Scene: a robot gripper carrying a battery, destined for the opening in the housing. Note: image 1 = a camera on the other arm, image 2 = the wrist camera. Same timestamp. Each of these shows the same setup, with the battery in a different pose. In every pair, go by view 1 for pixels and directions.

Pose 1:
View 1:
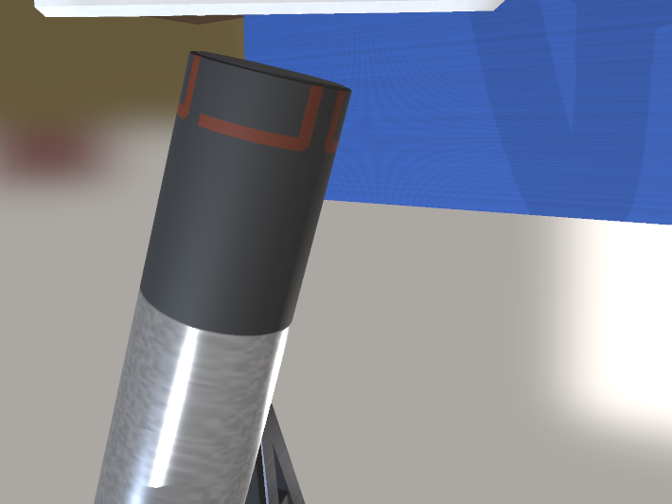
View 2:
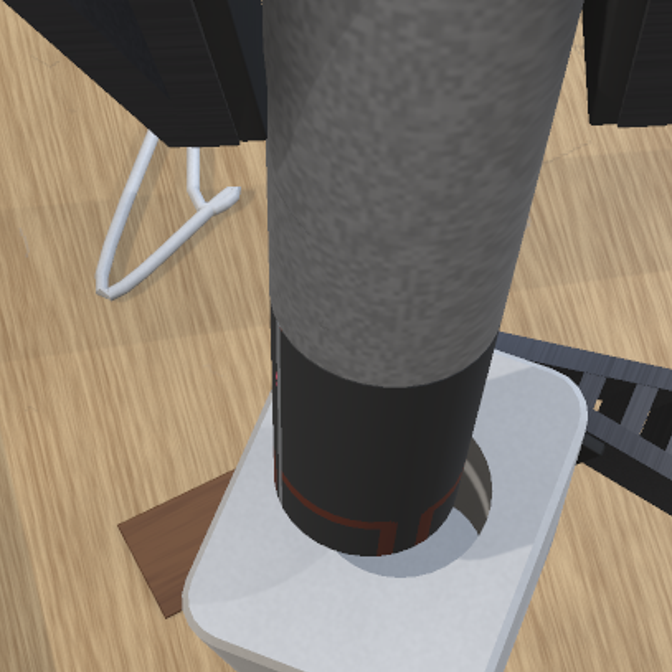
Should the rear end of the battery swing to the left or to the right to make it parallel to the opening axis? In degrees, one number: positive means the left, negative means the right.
-14.2
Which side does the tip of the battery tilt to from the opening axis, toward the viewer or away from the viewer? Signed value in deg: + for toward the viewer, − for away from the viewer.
-2.2

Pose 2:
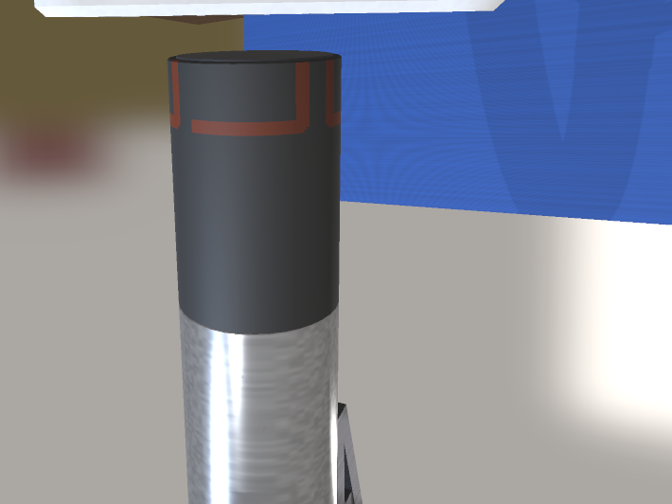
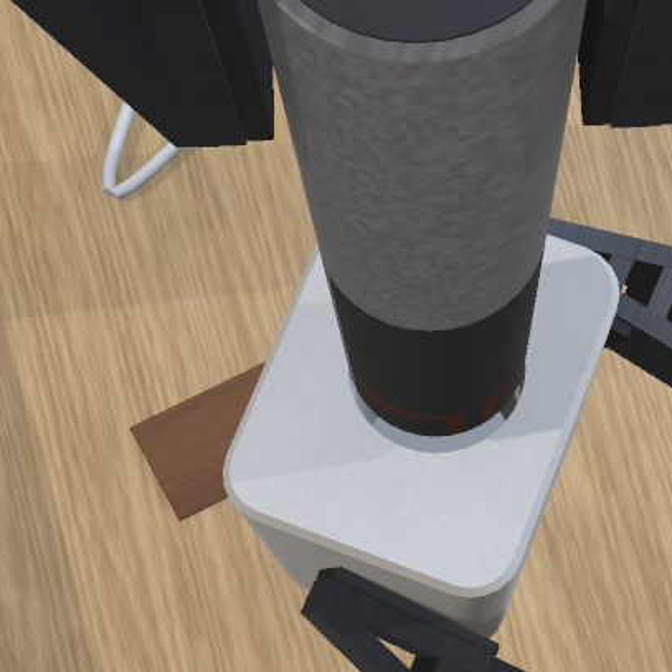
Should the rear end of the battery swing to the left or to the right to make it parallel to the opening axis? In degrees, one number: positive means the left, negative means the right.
0.0
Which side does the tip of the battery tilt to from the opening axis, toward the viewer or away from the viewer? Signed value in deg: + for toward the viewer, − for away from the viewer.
0.0

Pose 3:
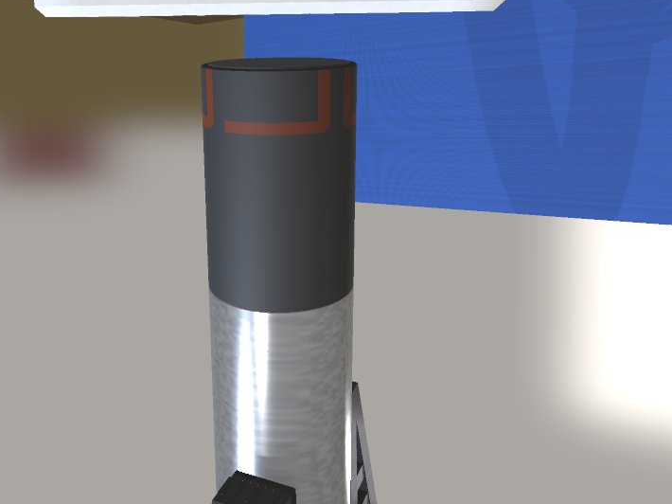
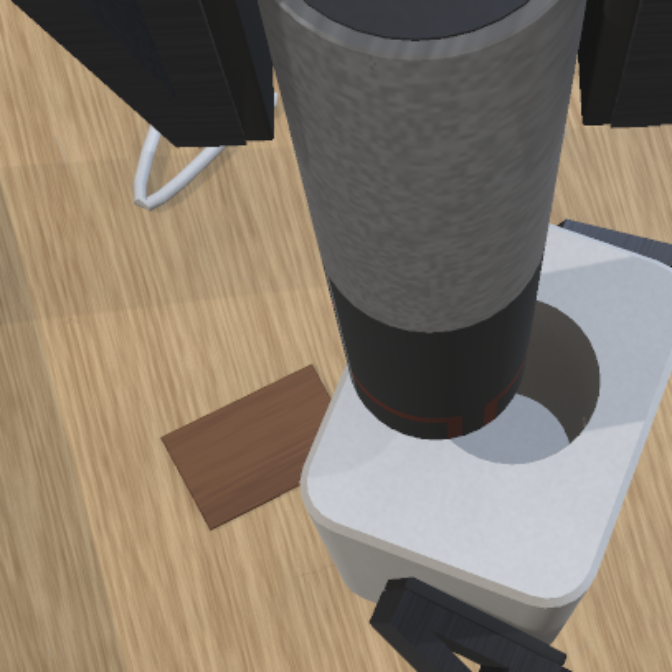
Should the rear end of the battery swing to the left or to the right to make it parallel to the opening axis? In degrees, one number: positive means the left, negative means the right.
0.0
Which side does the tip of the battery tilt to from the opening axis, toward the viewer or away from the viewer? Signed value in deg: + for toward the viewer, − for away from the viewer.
0.0
